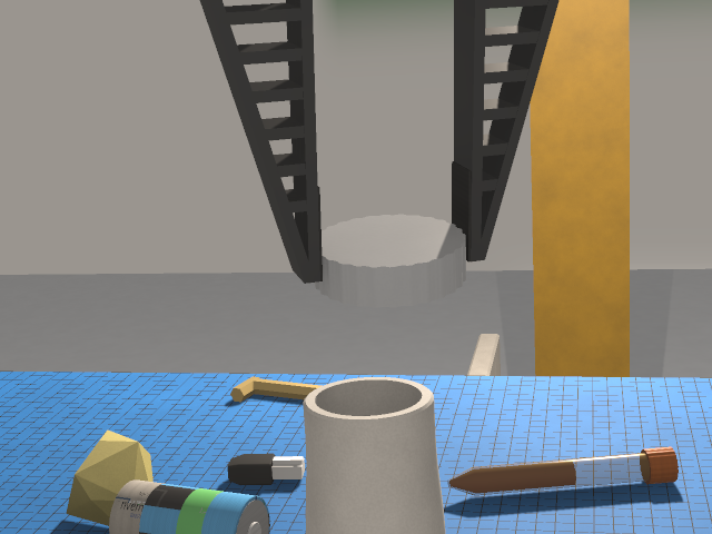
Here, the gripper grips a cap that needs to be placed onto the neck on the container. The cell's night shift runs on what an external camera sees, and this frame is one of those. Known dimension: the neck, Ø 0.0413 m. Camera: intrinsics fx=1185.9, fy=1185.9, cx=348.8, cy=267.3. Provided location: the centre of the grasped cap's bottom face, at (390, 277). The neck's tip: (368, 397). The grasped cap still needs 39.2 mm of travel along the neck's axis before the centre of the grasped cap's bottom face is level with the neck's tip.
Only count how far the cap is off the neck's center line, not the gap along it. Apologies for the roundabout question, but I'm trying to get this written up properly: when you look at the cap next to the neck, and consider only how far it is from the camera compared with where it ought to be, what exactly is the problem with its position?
It's too close to the camera

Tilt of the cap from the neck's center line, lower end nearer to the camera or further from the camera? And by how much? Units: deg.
8.1° further

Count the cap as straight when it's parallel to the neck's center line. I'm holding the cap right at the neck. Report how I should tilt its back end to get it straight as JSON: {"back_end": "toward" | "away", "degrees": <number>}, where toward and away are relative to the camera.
{"back_end": "away", "degrees": 8.1}

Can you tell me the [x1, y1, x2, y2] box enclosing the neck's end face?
[305, 377, 431, 419]

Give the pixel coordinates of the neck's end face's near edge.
(368, 419)

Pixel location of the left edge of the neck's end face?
(305, 400)

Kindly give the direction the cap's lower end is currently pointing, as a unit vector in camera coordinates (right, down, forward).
[0.05, 0.93, 0.36]

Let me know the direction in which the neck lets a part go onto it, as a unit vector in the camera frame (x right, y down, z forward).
[0.06, 0.97, 0.23]

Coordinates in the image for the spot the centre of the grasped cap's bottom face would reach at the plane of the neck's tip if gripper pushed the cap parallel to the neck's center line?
(395, 399)

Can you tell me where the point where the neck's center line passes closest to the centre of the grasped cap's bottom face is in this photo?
(361, 276)

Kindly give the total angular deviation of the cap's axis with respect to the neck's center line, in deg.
8.1
